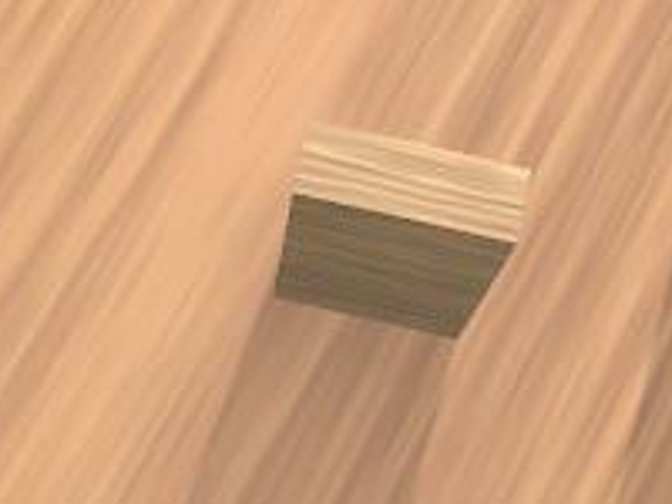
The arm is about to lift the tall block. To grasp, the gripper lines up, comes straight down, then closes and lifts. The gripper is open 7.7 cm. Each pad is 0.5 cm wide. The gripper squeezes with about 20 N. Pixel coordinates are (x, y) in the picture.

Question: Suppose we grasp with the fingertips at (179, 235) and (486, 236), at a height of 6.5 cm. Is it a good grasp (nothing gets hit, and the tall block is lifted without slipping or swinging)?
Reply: No.
